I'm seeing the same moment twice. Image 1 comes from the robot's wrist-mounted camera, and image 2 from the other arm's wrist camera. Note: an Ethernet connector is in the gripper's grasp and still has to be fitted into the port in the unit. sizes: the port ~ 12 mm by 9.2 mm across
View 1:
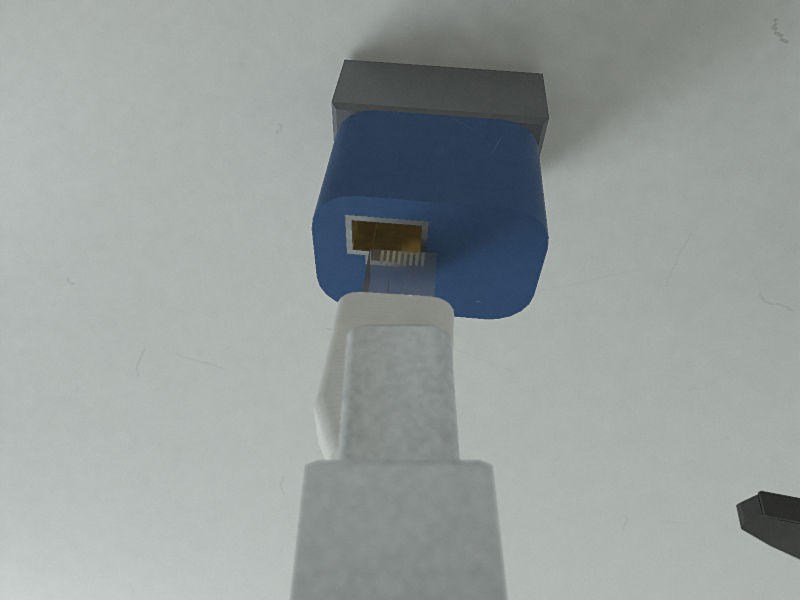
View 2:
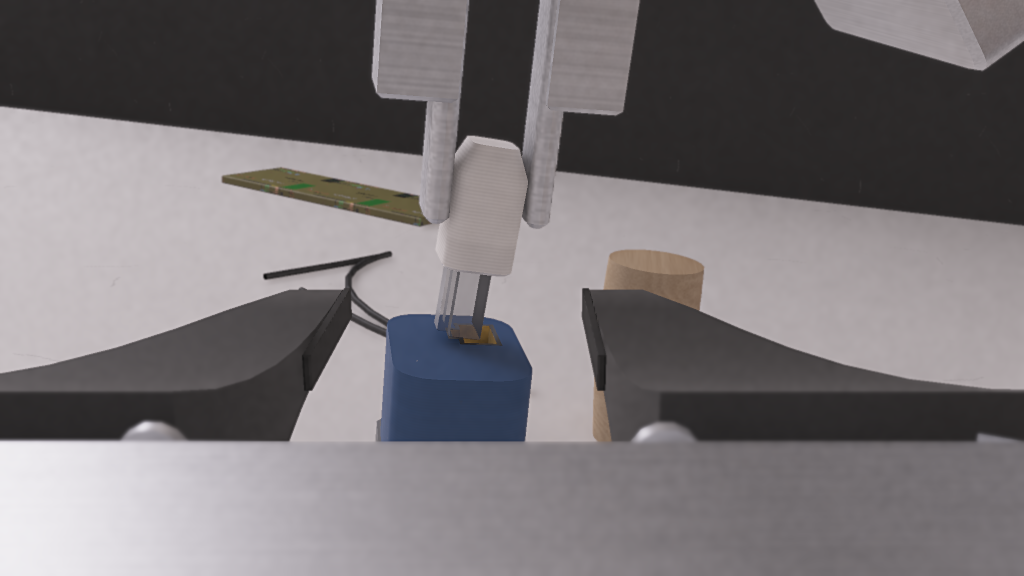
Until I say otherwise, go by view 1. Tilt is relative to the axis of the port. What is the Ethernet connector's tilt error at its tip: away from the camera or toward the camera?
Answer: The tip is off by 5° away from the camera.
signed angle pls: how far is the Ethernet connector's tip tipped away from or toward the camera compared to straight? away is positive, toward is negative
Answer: +5°
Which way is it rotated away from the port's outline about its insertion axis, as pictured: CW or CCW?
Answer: CCW
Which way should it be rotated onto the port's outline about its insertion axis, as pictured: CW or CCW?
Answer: CW
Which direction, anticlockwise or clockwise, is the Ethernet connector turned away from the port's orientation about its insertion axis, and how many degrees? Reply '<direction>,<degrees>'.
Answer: anticlockwise,2
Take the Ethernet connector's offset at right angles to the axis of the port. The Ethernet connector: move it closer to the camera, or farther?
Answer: Closer
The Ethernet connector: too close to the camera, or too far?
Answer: Too far
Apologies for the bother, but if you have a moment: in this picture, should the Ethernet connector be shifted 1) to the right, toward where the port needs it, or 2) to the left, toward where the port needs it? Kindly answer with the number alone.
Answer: 2
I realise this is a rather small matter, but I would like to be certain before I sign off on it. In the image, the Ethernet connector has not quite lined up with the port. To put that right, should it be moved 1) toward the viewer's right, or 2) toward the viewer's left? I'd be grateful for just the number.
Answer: 2
